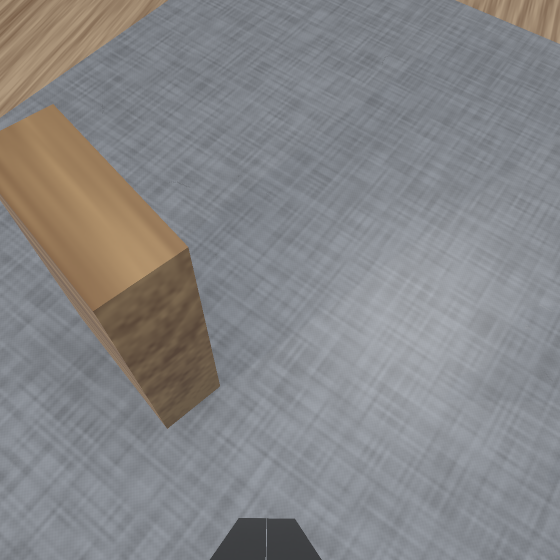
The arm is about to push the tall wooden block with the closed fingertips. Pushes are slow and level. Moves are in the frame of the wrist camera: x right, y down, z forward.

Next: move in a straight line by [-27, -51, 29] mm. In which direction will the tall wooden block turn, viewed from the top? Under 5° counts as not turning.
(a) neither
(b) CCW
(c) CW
b

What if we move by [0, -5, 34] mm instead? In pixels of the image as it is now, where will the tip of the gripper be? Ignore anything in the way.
[269, 461]

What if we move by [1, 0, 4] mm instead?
[268, 519]

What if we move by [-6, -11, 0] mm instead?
[242, 483]

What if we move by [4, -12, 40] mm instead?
[283, 433]
